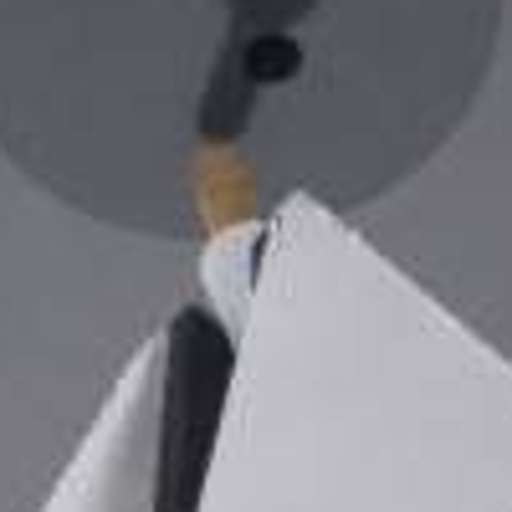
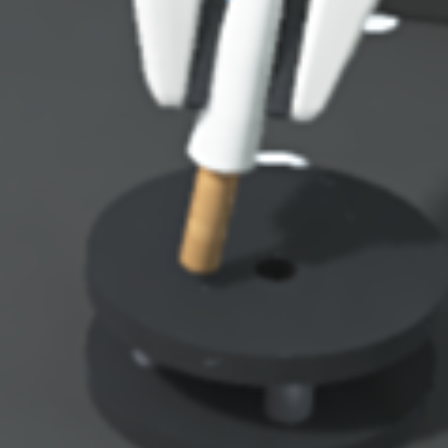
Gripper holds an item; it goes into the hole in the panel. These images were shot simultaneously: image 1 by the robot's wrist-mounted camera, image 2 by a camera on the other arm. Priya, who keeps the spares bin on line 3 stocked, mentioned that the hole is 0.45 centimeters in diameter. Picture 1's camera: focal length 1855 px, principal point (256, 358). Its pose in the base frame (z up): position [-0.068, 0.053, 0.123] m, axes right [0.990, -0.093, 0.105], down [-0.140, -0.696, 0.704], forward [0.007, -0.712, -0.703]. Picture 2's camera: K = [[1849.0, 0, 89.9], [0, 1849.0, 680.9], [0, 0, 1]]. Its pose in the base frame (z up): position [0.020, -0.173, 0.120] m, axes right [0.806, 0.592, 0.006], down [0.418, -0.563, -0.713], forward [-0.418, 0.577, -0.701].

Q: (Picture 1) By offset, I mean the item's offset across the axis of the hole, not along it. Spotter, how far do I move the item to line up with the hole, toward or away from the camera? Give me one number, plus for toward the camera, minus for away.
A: +7 mm

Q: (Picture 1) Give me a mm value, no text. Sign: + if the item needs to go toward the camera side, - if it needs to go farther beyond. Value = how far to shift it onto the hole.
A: 7

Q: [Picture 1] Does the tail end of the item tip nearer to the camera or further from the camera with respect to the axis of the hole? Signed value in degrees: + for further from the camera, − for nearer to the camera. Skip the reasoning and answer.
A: -6

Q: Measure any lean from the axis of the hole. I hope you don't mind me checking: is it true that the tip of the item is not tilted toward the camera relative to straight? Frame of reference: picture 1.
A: Yes

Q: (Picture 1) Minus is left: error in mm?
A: -5 mm

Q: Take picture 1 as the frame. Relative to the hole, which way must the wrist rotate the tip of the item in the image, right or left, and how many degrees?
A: Right, 6 degrees

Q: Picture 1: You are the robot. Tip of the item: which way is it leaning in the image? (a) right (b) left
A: b
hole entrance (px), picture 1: (271, 59)
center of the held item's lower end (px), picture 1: (216, 167)
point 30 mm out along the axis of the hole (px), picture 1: (326, 354)
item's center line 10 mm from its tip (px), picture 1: (243, 244)
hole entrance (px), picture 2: (275, 269)
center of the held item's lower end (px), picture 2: (199, 262)
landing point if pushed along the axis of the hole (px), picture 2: (198, 283)
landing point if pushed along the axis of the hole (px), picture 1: (213, 146)

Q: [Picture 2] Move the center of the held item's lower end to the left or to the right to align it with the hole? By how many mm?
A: 8 mm right

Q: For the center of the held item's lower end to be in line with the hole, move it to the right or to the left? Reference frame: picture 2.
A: right
